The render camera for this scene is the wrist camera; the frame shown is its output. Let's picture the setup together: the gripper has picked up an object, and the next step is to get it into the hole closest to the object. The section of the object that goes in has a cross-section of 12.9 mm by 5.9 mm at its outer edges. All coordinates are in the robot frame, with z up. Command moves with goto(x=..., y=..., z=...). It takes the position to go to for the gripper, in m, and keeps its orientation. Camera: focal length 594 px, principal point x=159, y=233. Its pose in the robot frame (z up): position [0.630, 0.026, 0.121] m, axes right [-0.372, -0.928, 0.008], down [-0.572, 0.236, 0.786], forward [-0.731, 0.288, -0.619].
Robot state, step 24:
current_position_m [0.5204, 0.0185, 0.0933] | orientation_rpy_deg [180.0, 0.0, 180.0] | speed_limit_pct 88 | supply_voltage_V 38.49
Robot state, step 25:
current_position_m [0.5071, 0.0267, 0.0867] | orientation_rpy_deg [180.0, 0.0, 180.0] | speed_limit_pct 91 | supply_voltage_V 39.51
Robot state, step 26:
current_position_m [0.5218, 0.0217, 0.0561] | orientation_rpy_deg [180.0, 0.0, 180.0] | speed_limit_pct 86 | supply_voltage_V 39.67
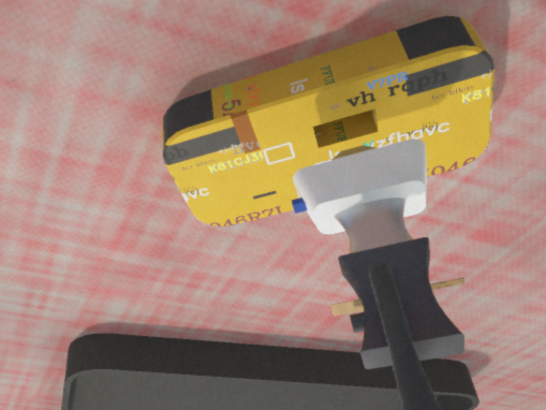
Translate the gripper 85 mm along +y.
goto(x=0.5218, y=0.1067, z=0.0561)
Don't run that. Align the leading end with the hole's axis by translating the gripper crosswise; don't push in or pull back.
goto(x=0.5218, y=0.0217, z=0.0561)
